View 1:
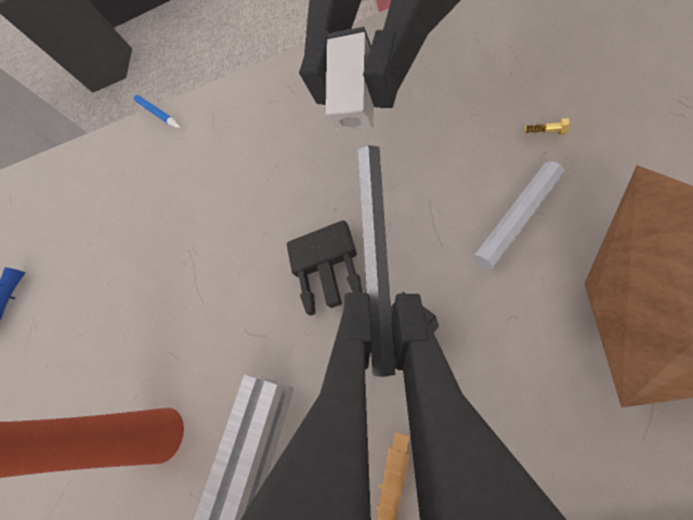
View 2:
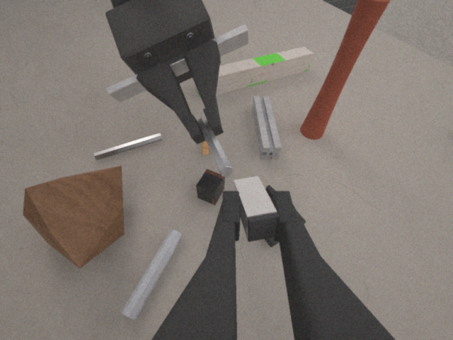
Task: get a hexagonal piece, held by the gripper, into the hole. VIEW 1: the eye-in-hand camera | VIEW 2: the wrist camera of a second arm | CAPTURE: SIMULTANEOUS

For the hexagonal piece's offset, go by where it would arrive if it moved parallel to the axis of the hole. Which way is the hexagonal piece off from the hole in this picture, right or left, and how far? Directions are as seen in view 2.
Left, 6.6 mm
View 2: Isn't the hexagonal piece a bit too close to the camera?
Yes
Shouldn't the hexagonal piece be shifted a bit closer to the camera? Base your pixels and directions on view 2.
No
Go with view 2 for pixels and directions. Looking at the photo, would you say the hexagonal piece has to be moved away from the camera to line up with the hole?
Yes
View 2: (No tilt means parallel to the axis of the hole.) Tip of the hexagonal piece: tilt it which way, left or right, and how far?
4° to the left
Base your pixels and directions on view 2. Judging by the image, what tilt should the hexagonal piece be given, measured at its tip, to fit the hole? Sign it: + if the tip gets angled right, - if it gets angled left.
-4°
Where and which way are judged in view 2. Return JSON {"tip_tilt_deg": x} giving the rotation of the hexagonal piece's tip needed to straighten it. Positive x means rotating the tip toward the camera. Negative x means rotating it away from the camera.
{"tip_tilt_deg": 2}
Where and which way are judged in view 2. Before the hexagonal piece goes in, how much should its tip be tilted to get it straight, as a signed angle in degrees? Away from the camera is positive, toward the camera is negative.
-2°
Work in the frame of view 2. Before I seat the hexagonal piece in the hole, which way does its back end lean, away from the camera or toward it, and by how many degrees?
Toward the camera, by 2 degrees.
